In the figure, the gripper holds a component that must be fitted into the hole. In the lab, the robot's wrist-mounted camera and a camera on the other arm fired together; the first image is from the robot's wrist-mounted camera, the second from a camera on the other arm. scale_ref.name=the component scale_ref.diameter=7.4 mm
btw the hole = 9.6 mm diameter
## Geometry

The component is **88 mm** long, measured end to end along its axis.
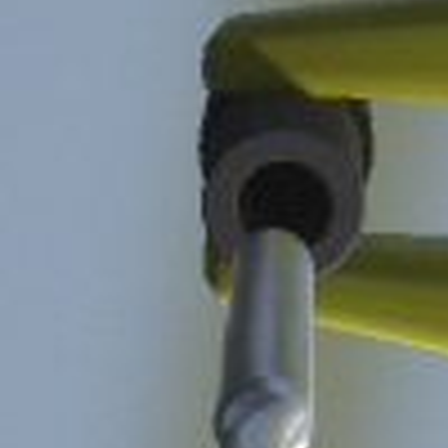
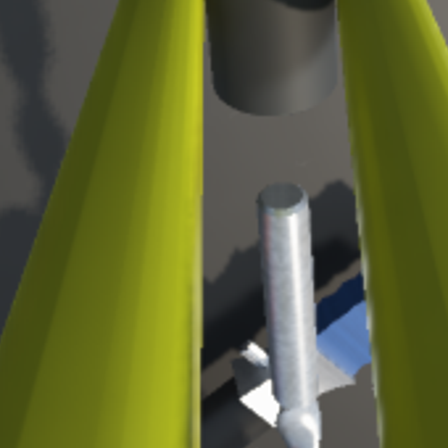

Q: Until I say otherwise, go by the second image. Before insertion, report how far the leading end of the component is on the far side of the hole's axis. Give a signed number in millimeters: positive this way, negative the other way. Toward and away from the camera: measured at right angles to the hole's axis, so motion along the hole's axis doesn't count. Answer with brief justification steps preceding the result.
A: The second image: leading end at (281, 195), hole at (275, 80)
The first image: leading end at (272, 265), hole at (283, 207)
Let g be the gap along the axis, d the offset away from the second image's camera, and s the offset to the right in the second image
s ≈ -0.1 mm
In the second image it looks 16.1 mm out along the axis: 0.82 g - 0.57 d = 16.1
In the first image it looks -0.7 mm across the axis (right is positive): -1.0 d + 0.02 s = -0.7
Solving: g = 20.1 mm, d = 0.7 mm
So: 0.7
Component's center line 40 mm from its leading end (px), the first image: (262, 428)
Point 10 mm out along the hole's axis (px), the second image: (279, 140)
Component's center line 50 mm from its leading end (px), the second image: (298, 439)
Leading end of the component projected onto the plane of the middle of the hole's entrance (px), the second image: (274, 77)
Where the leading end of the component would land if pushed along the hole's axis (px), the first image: (276, 206)
